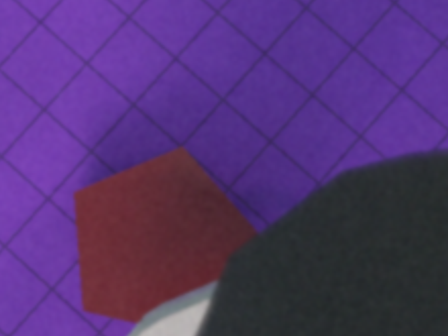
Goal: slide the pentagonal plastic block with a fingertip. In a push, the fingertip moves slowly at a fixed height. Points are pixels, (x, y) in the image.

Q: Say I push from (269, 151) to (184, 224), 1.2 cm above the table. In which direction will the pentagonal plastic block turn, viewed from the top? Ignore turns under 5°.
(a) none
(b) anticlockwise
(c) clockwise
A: a
